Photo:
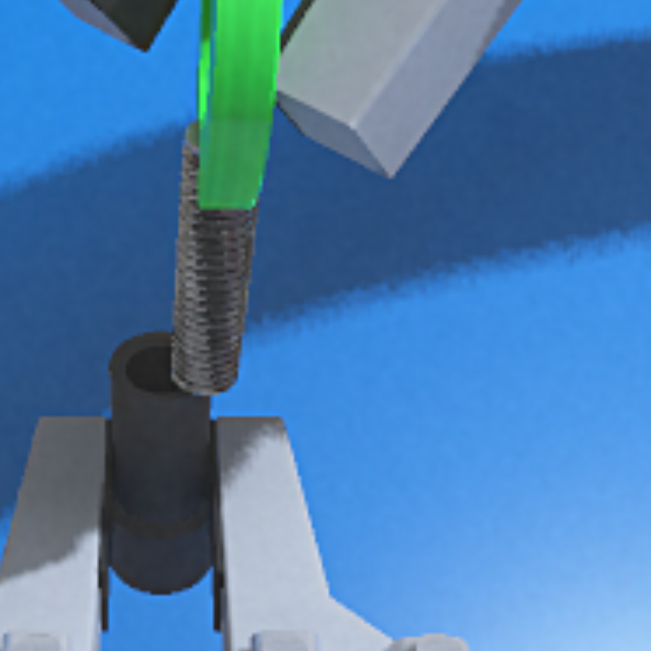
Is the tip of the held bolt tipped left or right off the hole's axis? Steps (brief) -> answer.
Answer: Tip at (204, 374)
30 mm back along its center line: (224, 138)
If it were straight, that would be at (214, 136)
The difference has a component of 9.9 px right
At about 10.66 px/mm, that's 9.9 / 10.66 = 0.9 mm
Its rear end leans asin(0.9 / 30) = 2° that way, so its tip points left
Answer: left

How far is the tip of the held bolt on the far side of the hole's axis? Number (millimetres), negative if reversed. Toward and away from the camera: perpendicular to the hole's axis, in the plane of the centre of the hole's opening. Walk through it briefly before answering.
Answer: Tip at (204, 374), hole at (160, 364)
Gap along the axis ≈ 2.0 mm
Pushed straight in, it lands at (203, 387)
Its miss has a component of 21.6 px to the near side
Scale that way ≈ 5.7 px/mm
Offset = 21.6 / 5.7 = 3.8 mm
Answer: -3.8
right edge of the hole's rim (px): (196, 365)
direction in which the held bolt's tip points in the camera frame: [-0.03, 0.65, 0.76]
